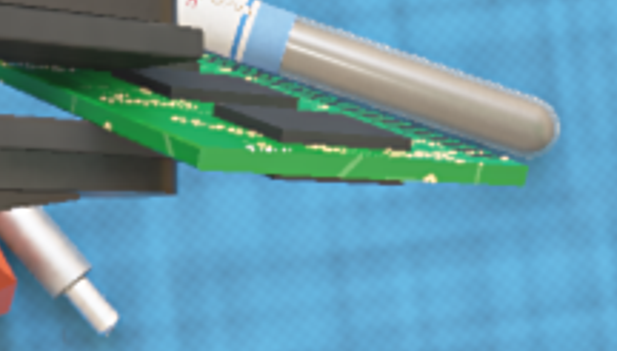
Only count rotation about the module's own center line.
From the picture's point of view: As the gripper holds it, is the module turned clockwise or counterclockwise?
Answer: Clockwise
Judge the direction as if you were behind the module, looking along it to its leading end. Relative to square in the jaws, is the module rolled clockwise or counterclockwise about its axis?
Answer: Clockwise
